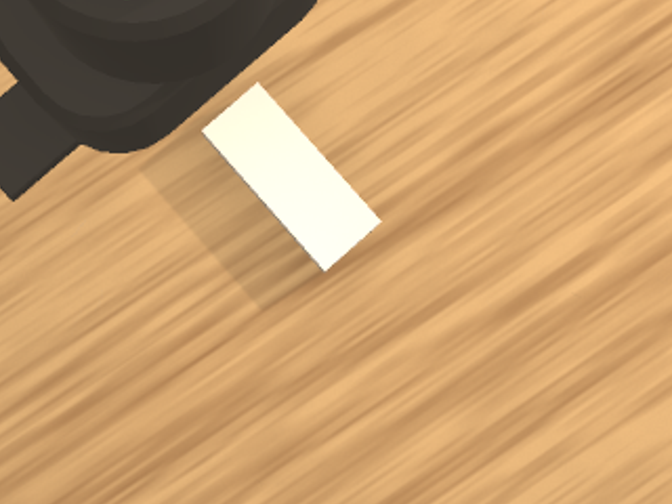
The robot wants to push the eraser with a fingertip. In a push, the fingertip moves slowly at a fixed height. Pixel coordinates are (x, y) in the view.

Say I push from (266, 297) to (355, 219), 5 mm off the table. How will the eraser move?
It slides, and turns counterclockwise by about 40° (seen from above).
